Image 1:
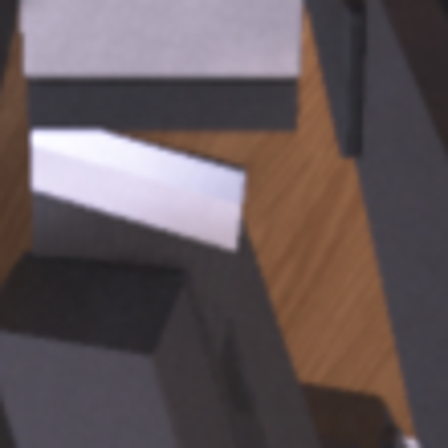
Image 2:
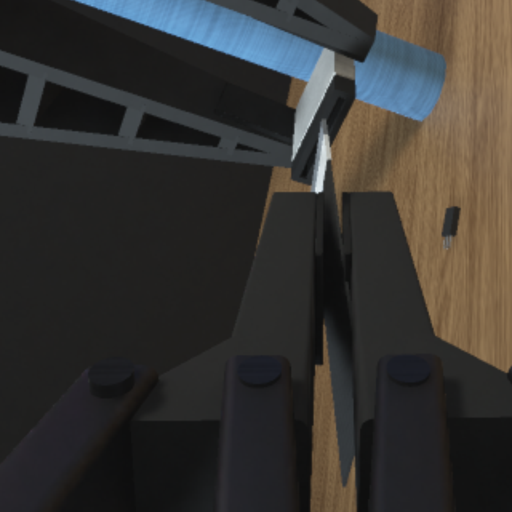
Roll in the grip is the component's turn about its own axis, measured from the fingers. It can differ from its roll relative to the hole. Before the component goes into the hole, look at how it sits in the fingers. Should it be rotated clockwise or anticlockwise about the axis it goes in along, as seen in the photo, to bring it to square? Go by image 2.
It should be rotated anticlockwise.
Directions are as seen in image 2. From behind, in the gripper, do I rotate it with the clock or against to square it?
against
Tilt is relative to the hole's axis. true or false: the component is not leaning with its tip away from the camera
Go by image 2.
true
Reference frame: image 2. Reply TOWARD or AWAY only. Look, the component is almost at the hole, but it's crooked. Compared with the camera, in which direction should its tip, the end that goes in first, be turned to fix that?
AWAY
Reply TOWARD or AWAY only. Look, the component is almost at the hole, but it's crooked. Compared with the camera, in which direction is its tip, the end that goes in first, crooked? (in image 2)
TOWARD
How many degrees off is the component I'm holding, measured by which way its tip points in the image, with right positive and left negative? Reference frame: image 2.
-6.1°
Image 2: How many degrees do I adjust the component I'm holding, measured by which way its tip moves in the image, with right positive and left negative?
6.1°
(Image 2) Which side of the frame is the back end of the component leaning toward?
Right
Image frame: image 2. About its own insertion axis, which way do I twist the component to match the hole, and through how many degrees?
Clockwise, through 15.4 degrees.
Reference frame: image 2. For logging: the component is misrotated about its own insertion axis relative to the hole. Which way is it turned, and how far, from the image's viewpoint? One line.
counterclockwise 15.4 degrees
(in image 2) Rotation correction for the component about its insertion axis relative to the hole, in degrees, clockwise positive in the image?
+15.4
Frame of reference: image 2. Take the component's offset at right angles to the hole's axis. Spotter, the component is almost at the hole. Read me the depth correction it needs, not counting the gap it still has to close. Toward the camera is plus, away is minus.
+2.1 mm
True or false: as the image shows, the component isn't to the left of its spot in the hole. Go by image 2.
False
